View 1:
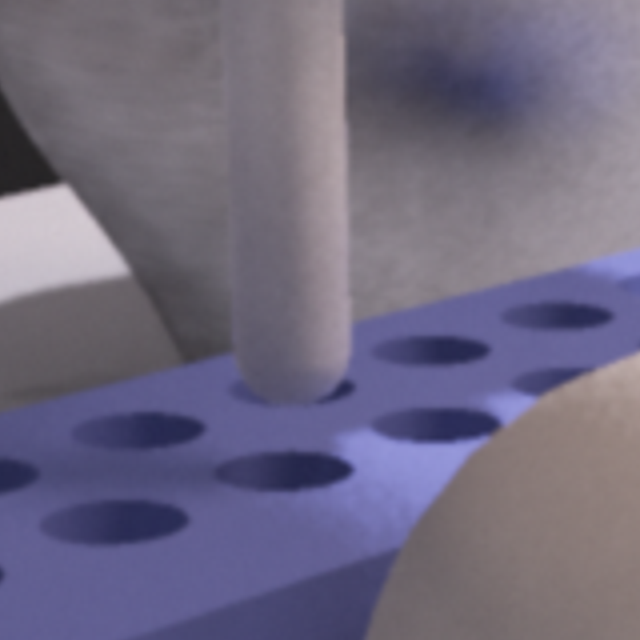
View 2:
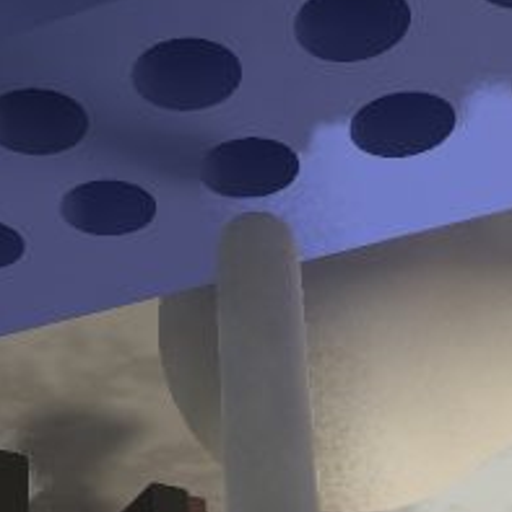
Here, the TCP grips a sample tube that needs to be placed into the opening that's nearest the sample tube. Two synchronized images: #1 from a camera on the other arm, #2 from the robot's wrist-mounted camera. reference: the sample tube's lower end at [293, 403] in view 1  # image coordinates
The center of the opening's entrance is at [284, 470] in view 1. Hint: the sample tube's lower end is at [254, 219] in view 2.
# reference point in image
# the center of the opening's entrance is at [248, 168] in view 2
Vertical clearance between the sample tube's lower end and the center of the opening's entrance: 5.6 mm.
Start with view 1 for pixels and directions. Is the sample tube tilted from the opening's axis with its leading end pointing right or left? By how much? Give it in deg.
0°

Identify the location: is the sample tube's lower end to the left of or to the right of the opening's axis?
Right

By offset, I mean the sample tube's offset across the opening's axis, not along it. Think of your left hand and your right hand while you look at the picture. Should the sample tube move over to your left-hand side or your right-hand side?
It should move over to the left-hand side.
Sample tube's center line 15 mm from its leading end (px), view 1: [287, 205]
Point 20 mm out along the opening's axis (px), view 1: [276, 210]
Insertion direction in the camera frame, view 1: [-0.01, 0.96, 0.28]
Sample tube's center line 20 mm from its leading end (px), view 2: [264, 388]
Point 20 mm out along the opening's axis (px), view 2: [258, 332]
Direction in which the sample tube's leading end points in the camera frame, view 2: [0.00, -0.87, 0.50]
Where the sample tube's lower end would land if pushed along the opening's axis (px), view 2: [252, 176]
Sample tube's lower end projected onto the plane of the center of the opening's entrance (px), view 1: [295, 474]

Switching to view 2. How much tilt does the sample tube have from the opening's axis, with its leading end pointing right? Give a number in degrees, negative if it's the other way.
0
